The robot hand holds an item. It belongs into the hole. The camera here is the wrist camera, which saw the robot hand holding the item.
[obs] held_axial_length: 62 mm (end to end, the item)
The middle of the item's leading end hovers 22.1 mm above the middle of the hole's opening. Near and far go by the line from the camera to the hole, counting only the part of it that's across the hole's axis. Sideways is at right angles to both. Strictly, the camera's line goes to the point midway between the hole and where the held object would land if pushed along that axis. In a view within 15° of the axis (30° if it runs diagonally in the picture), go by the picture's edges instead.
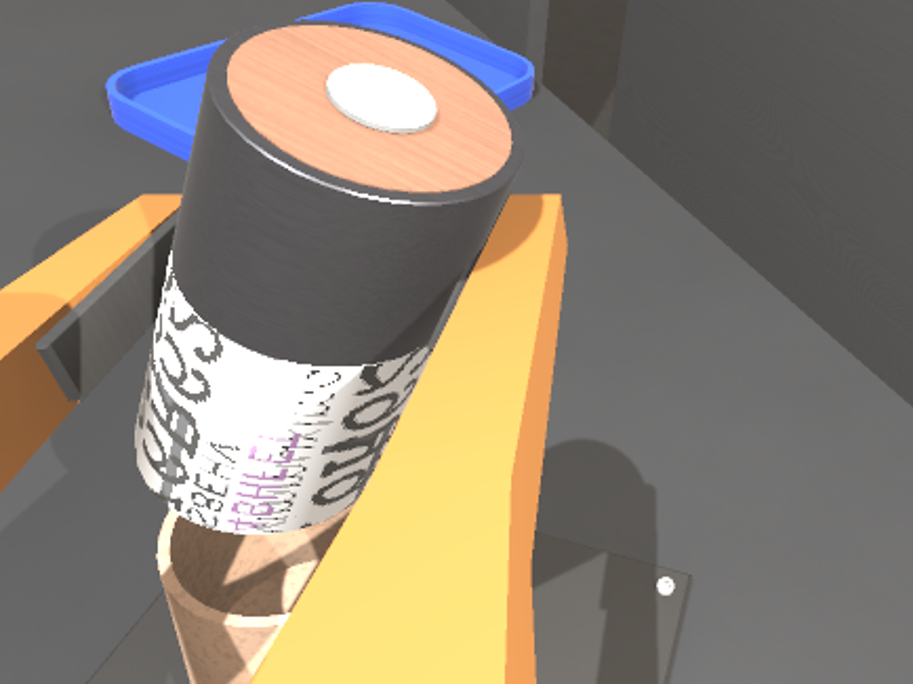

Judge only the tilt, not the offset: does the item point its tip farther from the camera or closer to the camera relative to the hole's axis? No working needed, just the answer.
Farther
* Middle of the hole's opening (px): [294, 516]
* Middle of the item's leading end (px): [271, 432]
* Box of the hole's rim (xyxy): [169, 435, 405, 615]
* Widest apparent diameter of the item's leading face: 255 px
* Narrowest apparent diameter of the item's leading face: 189 px
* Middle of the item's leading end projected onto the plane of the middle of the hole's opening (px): [284, 524]
